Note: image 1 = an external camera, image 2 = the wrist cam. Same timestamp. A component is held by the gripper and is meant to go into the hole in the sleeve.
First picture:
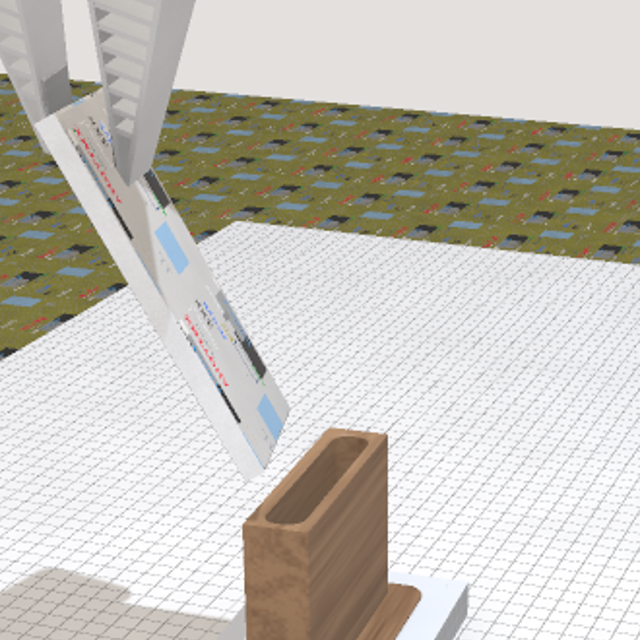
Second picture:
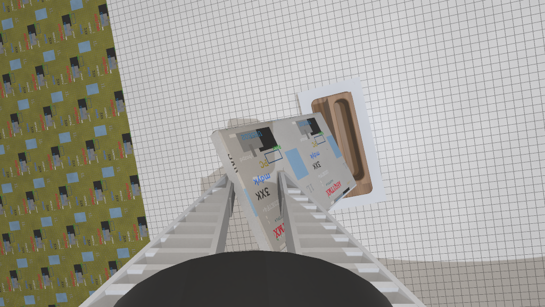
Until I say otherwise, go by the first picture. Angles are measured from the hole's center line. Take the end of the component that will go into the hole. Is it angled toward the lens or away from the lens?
Toward the lens

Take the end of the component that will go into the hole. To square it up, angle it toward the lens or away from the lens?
Away from the lens

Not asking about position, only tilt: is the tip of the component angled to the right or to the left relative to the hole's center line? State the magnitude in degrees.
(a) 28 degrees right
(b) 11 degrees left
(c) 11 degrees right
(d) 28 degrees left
a

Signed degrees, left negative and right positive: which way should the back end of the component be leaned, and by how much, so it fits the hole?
+28°

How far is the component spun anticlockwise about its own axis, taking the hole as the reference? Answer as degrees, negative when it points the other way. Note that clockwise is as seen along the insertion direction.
15

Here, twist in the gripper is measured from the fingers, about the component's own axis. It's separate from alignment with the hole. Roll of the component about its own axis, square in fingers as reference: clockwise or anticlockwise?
anticlockwise
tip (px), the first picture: (269, 443)
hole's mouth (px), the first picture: (319, 476)
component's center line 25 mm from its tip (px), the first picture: (232, 381)
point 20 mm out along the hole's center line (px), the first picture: (318, 422)
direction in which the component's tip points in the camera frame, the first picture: [0.47, 0.83, 0.28]
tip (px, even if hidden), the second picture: (334, 149)
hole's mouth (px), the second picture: (349, 139)
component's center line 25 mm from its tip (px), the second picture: (323, 154)
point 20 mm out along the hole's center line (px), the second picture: (352, 140)
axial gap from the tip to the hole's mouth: 12.2 mm
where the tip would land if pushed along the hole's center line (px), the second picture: (333, 148)
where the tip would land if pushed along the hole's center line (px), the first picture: (270, 476)
